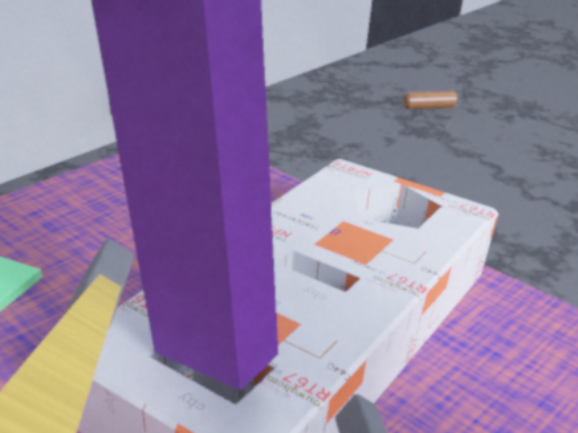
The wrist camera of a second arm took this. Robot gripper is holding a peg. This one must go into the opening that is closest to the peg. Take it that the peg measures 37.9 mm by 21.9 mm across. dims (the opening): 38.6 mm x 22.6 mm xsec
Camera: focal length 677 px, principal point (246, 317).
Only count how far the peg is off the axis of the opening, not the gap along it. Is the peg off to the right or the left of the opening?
It's off to the right.
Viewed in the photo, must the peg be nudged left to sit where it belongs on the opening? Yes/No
Yes
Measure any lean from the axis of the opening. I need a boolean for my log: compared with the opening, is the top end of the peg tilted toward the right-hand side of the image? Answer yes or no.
no
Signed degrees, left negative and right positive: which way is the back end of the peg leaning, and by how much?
-5°
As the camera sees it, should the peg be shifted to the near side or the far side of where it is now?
the far side
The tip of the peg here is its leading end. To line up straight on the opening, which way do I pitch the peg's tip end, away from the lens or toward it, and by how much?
Away from the lens, 4°
